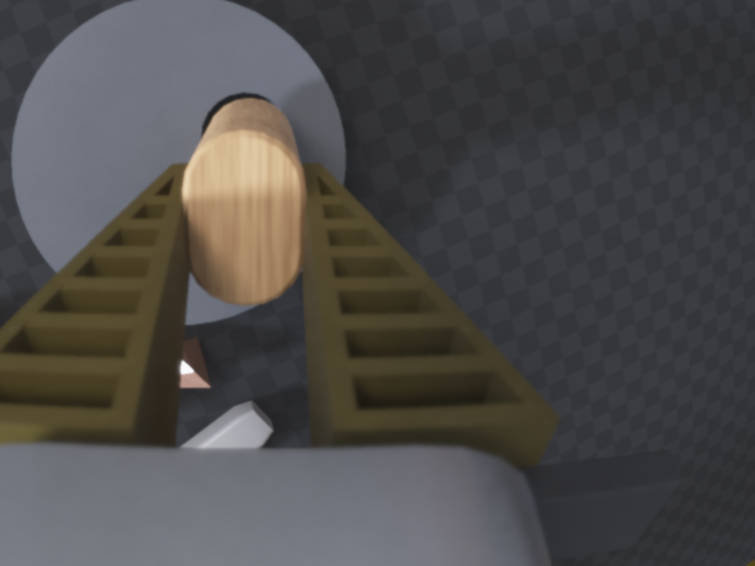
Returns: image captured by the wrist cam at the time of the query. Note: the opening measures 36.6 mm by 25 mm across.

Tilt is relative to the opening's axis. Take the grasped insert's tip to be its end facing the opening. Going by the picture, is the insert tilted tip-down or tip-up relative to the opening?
tip-up
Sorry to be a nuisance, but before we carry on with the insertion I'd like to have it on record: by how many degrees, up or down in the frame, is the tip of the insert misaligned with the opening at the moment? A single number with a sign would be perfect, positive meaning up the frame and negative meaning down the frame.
+3°
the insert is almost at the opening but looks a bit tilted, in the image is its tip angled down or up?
its tip is angled up.
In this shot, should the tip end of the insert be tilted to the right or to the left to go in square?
It should be tilted to the left.
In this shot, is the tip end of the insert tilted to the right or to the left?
It's tilted to the right.
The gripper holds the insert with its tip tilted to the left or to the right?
The tip is tilted to the right.
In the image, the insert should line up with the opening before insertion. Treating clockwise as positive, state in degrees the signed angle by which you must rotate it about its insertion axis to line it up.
-3°
